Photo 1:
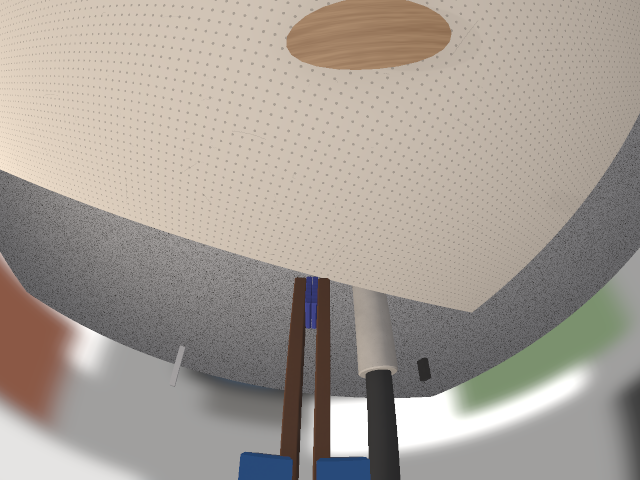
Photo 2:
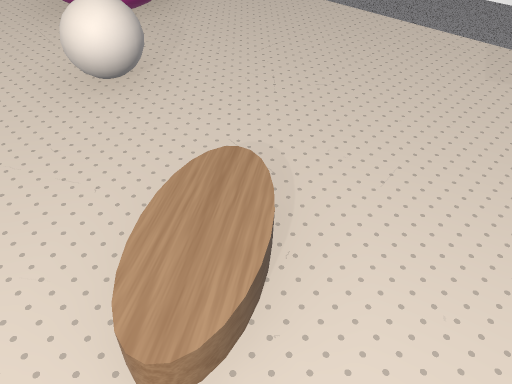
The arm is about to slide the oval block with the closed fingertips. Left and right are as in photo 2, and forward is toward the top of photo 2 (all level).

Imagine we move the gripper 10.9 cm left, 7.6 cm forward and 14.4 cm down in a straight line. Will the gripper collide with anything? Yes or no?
Yes
